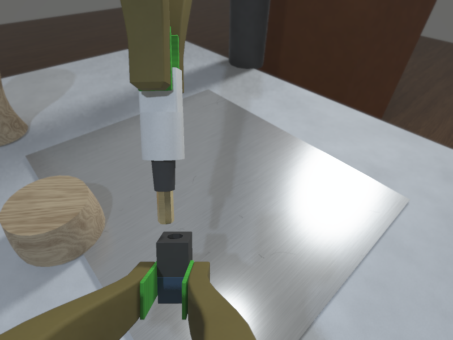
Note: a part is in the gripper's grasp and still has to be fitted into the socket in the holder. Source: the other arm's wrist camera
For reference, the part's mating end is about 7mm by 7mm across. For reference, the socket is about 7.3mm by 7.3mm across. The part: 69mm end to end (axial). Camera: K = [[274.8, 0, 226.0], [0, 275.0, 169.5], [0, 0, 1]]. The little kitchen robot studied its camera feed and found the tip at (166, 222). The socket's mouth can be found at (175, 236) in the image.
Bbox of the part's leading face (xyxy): [159, 220, 173, 224]
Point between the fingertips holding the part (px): (159, 92)
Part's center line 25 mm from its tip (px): (163, 169)
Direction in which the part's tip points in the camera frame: [0.01, 0.99, 0.13]

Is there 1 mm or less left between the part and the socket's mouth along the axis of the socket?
No
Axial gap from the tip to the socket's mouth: 6.9 mm
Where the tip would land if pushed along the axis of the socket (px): (166, 236)
